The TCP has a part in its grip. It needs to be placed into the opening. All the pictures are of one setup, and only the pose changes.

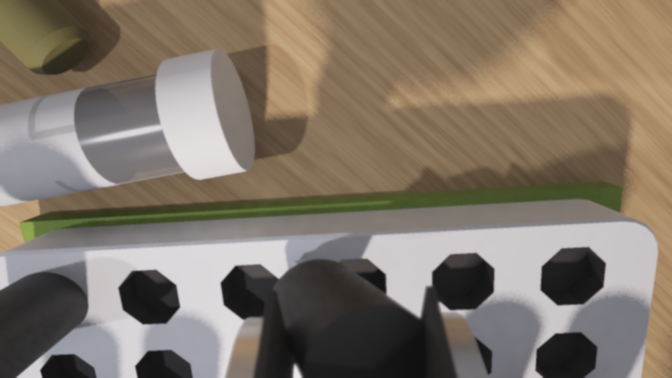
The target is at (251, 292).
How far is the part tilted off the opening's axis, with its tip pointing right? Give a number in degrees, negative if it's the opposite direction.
-14.7
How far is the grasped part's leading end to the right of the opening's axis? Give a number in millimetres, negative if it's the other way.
12.5
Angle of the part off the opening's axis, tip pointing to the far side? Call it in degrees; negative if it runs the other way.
15.9
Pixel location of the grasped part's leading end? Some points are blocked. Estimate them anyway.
(307, 287)
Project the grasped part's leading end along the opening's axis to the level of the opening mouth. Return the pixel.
(308, 281)
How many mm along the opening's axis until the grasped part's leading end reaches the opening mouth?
3.0 mm

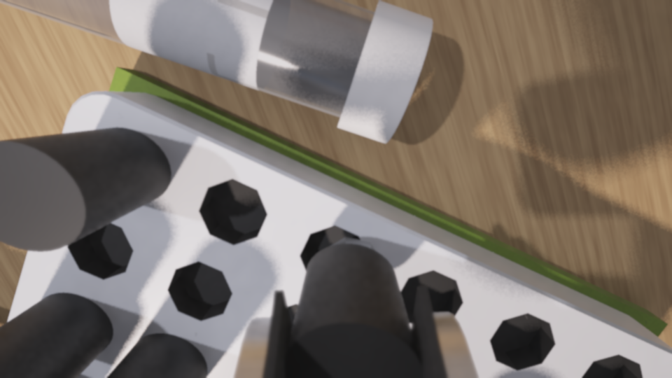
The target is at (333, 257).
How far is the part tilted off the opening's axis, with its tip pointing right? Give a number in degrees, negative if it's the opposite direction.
0.4
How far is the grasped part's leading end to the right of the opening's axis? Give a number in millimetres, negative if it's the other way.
4.2
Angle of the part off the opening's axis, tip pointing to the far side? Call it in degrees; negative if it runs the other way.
-0.2
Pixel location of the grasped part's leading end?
(350, 265)
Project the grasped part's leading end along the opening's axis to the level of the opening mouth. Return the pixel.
(350, 265)
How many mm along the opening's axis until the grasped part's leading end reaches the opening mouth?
0.2 mm

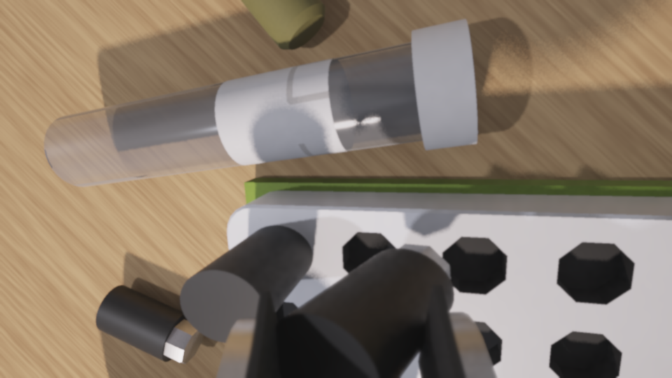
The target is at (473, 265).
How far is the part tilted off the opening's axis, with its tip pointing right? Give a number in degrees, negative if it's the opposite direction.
19.0
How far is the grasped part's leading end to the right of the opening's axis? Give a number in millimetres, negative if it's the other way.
-12.0
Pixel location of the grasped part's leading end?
(420, 273)
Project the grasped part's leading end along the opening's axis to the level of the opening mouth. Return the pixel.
(423, 254)
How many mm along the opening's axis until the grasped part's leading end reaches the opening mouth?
11.4 mm

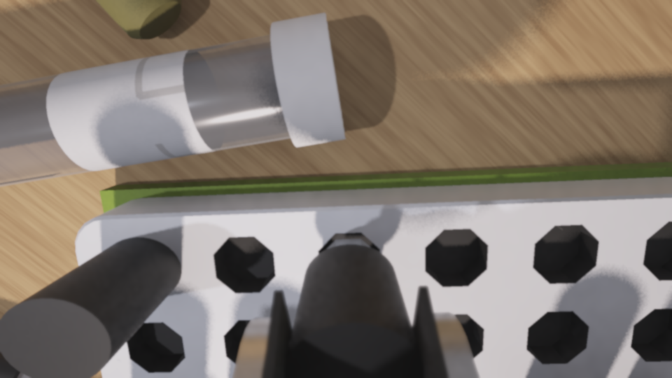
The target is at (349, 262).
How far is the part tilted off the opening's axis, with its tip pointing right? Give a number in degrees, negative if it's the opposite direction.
0.0
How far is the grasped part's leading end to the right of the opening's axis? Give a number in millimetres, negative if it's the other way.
0.0
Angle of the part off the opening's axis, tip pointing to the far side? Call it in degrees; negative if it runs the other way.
0.0
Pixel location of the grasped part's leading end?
(349, 265)
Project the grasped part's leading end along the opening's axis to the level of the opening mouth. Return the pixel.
(349, 262)
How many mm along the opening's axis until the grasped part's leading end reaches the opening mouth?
2.4 mm

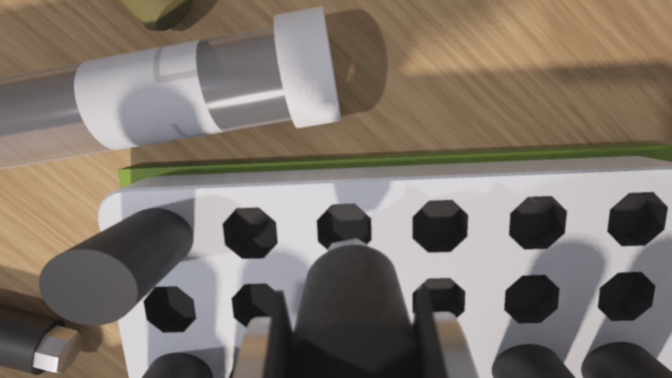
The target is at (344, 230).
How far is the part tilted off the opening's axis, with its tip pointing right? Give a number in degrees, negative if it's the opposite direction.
0.5
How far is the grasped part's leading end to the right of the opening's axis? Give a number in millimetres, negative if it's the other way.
1.4
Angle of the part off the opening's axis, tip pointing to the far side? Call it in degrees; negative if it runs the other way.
0.7
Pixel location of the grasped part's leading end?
(350, 267)
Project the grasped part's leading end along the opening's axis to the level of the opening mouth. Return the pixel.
(349, 245)
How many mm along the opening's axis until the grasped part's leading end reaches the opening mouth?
14.6 mm

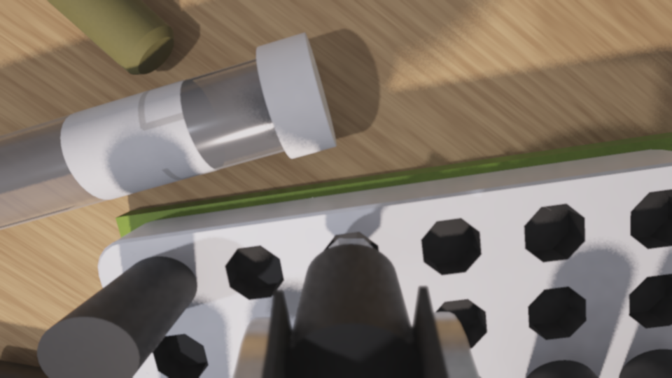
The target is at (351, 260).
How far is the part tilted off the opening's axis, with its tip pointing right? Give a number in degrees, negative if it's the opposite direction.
0.6
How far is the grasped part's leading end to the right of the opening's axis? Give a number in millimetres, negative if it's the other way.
-0.2
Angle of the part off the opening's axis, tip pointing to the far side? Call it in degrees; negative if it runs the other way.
-1.1
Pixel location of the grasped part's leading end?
(350, 265)
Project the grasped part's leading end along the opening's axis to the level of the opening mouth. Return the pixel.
(350, 252)
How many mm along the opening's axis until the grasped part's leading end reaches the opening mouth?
8.4 mm

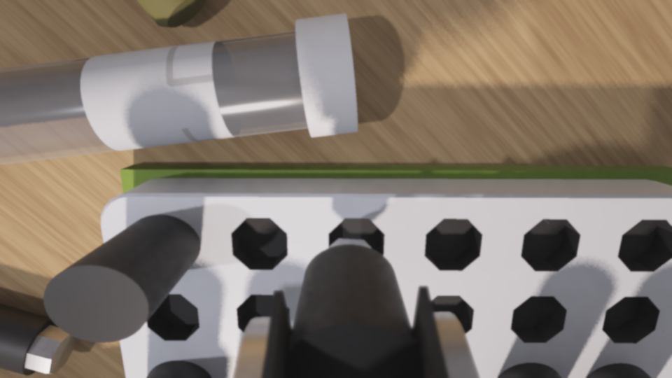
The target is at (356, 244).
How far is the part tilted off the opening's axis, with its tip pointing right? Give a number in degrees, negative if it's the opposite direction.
1.0
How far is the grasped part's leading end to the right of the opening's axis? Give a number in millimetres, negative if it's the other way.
-2.3
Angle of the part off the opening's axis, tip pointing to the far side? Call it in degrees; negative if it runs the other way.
1.9
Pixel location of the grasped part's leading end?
(349, 265)
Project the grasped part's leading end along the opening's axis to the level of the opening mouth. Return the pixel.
(347, 246)
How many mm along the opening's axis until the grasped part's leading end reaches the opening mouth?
11.8 mm

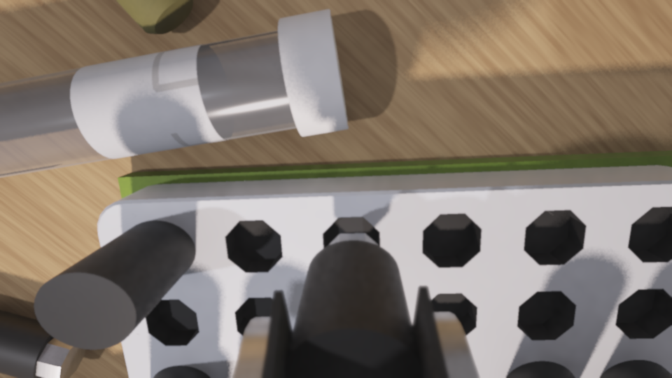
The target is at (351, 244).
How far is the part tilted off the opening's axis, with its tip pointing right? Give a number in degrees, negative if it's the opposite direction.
0.9
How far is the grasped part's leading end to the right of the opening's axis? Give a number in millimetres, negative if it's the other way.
0.4
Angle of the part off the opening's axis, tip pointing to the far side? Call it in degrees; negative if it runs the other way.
-1.7
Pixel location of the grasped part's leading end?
(353, 259)
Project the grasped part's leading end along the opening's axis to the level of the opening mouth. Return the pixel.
(352, 243)
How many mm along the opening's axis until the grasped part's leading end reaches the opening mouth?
9.9 mm
